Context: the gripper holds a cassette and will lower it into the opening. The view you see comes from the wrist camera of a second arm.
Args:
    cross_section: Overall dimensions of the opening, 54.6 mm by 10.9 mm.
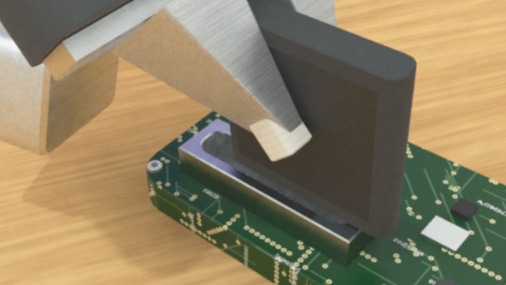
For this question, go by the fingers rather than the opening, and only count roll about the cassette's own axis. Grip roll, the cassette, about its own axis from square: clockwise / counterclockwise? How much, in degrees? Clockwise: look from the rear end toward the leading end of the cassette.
0 deg
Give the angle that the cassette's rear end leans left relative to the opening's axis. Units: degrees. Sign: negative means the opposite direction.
3
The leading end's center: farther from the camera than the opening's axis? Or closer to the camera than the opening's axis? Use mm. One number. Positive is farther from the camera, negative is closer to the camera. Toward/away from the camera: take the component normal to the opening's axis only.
-6.6
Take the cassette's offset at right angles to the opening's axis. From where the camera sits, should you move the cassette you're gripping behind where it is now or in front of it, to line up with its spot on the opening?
Behind
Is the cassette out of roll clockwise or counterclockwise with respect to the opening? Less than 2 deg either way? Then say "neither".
neither
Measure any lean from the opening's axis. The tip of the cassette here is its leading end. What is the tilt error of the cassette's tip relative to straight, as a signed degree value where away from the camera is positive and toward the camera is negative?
+5°
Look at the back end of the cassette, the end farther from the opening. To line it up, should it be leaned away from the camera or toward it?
Away
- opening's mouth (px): (276, 173)
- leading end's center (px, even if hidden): (310, 187)
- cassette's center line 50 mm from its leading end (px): (309, 47)
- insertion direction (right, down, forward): [0.07, 0.76, 0.65]
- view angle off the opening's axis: 47 deg
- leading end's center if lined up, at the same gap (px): (276, 170)
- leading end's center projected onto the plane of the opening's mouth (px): (310, 190)
